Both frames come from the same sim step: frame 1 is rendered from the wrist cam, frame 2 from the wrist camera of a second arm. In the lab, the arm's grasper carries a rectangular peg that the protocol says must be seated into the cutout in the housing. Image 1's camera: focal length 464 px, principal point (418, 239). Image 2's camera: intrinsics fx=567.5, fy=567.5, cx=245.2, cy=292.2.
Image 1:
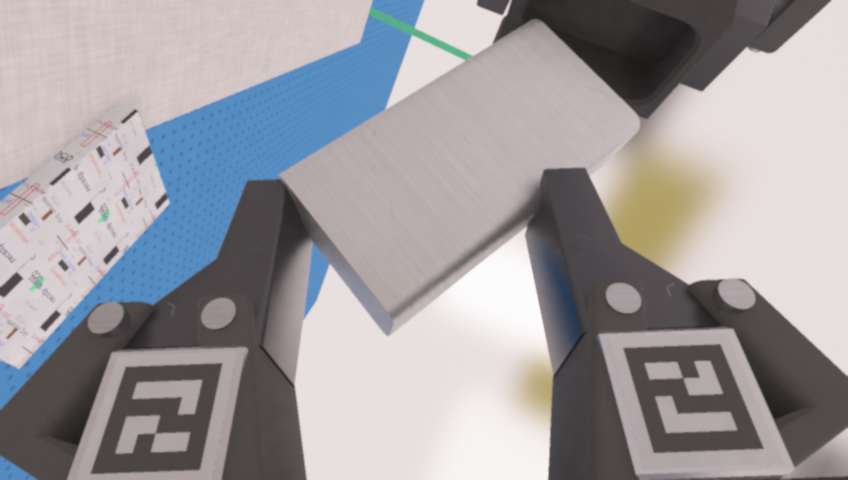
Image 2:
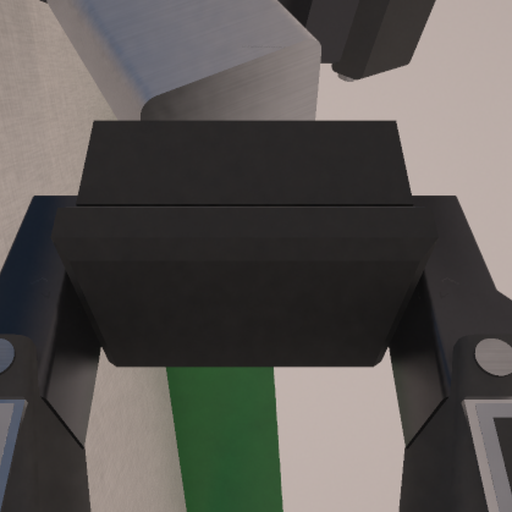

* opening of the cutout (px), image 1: (594, 45)
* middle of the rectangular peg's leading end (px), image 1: (566, 97)
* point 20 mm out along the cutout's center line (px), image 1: (570, 112)
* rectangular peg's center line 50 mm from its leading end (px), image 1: (386, 224)
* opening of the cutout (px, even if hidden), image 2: (245, 192)
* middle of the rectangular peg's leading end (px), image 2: (236, 118)
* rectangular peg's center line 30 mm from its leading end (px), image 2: (165, 25)
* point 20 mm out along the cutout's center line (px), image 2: (245, 108)
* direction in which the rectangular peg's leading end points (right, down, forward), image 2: [0.47, 0.74, -0.47]
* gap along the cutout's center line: 13.6 mm
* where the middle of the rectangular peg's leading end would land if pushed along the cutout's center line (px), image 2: (235, 177)
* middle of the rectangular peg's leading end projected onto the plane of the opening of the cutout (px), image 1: (582, 54)
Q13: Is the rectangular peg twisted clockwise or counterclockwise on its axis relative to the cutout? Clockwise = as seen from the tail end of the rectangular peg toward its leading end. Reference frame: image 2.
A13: clockwise
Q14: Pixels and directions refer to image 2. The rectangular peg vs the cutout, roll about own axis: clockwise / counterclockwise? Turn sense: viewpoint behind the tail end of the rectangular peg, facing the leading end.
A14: clockwise
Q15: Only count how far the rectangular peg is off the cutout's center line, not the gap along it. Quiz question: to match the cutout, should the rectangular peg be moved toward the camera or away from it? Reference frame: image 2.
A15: Away from it
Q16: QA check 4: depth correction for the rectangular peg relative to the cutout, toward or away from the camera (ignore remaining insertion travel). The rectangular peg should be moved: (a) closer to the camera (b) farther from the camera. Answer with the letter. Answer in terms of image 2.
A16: b
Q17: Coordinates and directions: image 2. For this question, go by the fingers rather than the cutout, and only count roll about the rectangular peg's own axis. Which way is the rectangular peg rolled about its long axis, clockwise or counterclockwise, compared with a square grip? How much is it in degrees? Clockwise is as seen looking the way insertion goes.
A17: clockwise, 12.1°
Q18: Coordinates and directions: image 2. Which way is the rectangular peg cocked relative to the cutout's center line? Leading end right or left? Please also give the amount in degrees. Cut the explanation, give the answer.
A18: right, 28.0°
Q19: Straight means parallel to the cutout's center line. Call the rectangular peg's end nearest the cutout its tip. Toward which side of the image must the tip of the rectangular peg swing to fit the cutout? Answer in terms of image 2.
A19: Left
